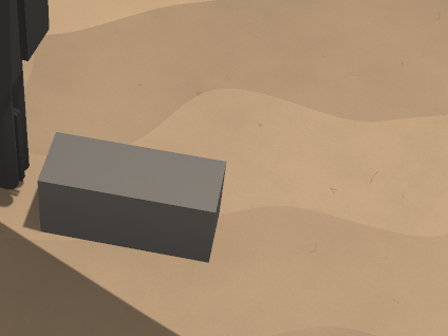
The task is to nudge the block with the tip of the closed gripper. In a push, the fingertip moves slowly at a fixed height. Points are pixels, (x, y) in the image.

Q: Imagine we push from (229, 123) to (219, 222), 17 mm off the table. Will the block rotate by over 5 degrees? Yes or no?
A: Yes
